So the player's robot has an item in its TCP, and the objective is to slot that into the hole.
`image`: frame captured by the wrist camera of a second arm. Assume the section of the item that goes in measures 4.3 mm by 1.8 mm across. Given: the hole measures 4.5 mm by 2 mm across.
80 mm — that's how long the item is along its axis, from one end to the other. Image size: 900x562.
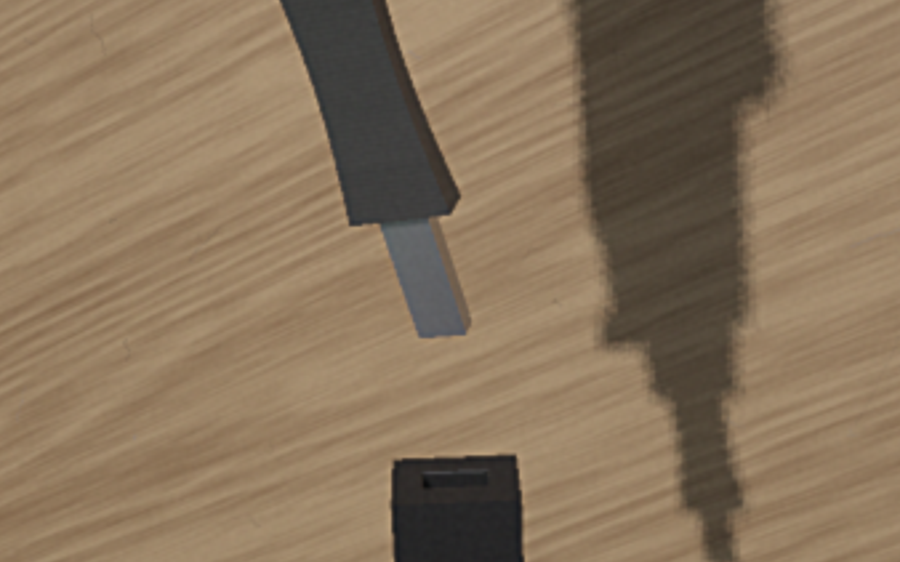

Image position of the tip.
(446, 331)

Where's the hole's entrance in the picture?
(455, 478)

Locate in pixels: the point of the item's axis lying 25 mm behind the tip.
(353, 57)

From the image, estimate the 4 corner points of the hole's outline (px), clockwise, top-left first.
(422, 473), (487, 470), (488, 484), (422, 487)

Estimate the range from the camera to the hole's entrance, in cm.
10.2 cm

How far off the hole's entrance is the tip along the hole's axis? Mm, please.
1.8 mm

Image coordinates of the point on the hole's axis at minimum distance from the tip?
(454, 455)

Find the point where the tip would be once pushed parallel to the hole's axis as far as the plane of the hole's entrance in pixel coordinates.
(446, 350)

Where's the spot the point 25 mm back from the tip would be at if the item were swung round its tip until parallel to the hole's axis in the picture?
(433, 34)

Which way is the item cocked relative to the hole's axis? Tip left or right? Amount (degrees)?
Right, 14°

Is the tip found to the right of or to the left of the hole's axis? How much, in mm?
Left, 0.3 mm

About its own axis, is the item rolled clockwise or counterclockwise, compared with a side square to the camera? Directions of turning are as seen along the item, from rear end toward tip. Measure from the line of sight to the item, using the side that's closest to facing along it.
Clockwise

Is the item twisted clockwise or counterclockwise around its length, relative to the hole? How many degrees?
Clockwise, 19°

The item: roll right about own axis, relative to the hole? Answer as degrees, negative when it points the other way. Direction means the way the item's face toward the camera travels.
-19

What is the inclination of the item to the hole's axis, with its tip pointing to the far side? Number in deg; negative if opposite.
7

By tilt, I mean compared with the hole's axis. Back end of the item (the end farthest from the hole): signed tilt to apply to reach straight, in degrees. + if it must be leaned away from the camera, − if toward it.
7°

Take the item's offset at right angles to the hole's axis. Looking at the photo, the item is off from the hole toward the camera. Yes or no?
No
